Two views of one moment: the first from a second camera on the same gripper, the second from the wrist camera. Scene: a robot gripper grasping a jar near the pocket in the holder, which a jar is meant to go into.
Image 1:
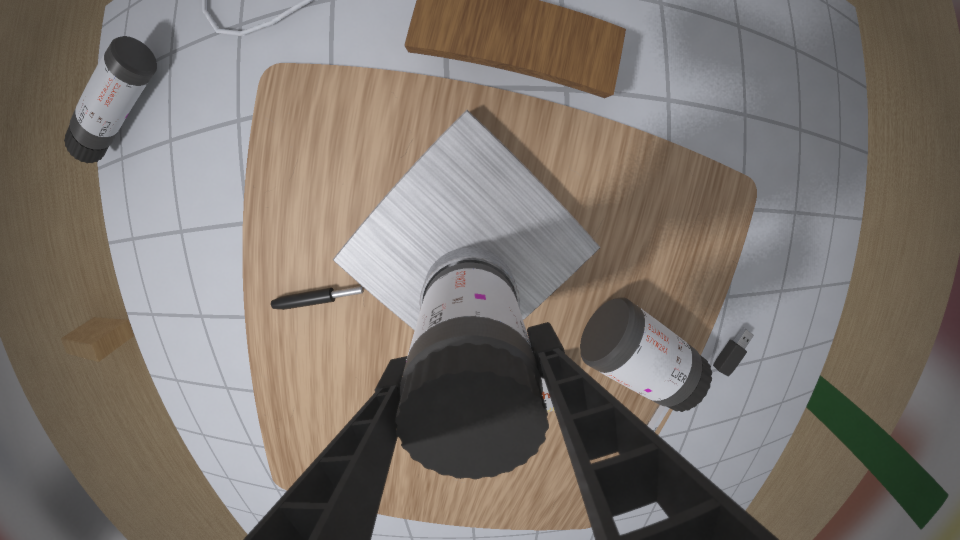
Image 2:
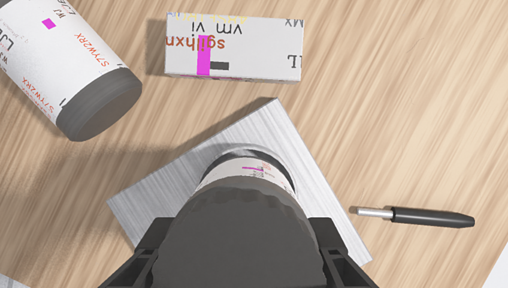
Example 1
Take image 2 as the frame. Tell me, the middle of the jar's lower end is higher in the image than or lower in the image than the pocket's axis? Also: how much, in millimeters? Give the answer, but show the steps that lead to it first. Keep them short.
Leading end at [245, 201], pocket at [246, 198]
Gap along the axis ≈ 1.7 mm
Pushed straight in, it lands at [245, 200]
Its miss has a component of 2.6 px toward the bottom of the picture
Scale that way ≈ 2.32 px/mm
Offset = 2.6 / 2.32 = 1.1 mm
So: lower, 1.1 mm
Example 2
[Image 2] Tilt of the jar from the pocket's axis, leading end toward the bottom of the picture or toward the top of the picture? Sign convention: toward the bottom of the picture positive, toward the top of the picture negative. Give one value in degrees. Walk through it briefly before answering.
Leading end at [245, 201]
50 mm back along its center line: [242, 242]
If it were straight, that would be at [242, 242]
The difference has a component of 0.0 px toward the top of the picture
At about 3.42 px/mm, that's 0.0 / 3.42 = 0.0 mm
Its rear end leans asin(0.0 / 50) = 0° that way
So: 0
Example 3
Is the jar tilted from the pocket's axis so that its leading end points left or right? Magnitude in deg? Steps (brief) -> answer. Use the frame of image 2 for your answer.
Leading end at [245, 201]
50 mm back along its center line: [242, 242]
If it were straight, that would be at [242, 242]
The difference has a component of 0.2 px left
At about 3.49 px/mm, that's 0.2 / 3.49 = 0.1 mm
Its rear end leans asin(0.1 / 50) = 0° that way
So: 0°
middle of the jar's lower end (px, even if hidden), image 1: [469, 304]
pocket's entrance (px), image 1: [469, 305]
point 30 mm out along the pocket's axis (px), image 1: [470, 339]
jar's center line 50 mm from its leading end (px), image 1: [470, 370]
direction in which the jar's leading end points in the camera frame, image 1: [-0.03, -0.31, 0.95]
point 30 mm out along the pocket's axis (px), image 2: [244, 217]
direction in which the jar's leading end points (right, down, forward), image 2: [0.00, -0.07, 1.00]
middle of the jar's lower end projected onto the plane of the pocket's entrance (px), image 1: [469, 303]
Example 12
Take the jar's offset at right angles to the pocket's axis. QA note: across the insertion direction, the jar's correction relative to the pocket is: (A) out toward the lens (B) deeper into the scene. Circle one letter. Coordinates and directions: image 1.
B
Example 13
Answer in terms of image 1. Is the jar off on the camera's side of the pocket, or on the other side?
the camera's side
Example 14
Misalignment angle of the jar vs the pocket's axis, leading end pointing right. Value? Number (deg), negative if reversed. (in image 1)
0
